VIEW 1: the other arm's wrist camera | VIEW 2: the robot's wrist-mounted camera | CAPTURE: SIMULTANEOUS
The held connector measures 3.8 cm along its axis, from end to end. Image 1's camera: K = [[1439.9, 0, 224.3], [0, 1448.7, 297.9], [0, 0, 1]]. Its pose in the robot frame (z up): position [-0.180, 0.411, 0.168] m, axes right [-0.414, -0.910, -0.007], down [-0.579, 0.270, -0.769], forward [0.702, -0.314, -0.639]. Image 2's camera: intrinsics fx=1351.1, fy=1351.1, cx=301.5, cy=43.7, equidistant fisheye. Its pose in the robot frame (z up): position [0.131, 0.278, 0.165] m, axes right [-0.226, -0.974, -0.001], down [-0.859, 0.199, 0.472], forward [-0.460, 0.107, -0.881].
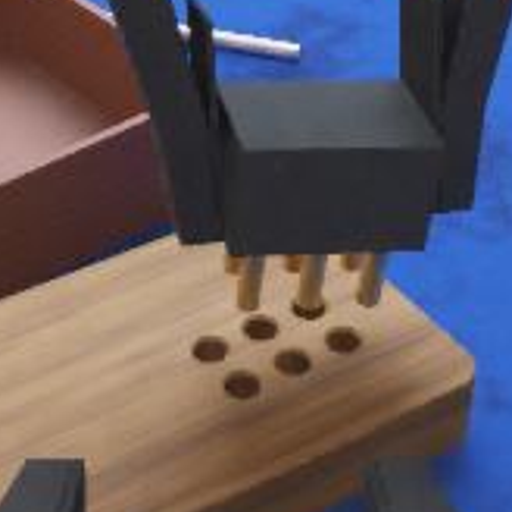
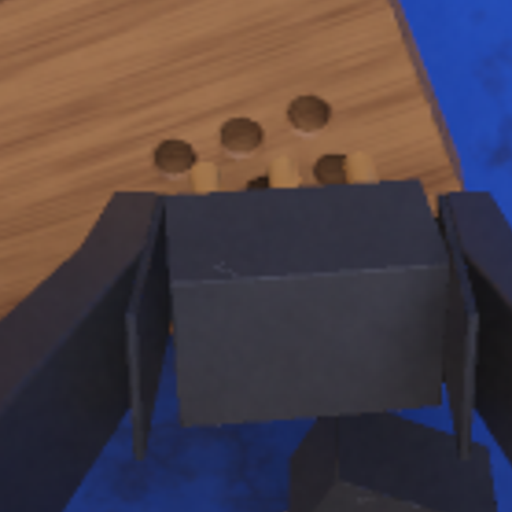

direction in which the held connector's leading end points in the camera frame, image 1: [-0.10, 0.81, 0.58]
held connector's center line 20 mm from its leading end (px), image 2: [297, 275]
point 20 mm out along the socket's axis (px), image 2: [250, 237]
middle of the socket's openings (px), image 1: [276, 344]

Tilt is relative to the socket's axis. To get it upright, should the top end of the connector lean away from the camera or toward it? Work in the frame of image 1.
toward
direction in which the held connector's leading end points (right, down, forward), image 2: [-0.12, -0.43, 0.90]
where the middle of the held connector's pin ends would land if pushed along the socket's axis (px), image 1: [298, 334]

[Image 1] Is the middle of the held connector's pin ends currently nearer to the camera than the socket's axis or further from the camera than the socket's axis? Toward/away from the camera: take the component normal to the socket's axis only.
further

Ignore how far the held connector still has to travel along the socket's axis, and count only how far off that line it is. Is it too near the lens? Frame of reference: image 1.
No
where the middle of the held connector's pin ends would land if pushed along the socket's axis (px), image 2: [283, 157]

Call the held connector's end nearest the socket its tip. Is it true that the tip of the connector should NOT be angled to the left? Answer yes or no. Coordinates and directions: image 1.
yes

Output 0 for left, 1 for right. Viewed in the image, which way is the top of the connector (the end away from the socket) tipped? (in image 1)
1
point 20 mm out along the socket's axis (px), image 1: [278, 265]
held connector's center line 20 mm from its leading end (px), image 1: [314, 196]
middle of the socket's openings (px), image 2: [254, 166]
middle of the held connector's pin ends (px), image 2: [282, 202]
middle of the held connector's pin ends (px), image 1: [300, 284]
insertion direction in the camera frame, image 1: [0.01, 0.77, 0.64]

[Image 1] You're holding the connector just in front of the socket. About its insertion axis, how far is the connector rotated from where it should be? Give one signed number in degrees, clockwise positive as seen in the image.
+20.7°

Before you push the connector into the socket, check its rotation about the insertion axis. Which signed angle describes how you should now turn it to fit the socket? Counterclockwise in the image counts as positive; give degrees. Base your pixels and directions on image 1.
+20.7°

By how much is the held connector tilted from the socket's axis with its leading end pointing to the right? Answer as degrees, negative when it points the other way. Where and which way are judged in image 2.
-6.7

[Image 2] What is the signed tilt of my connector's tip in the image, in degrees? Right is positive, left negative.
-6.7°
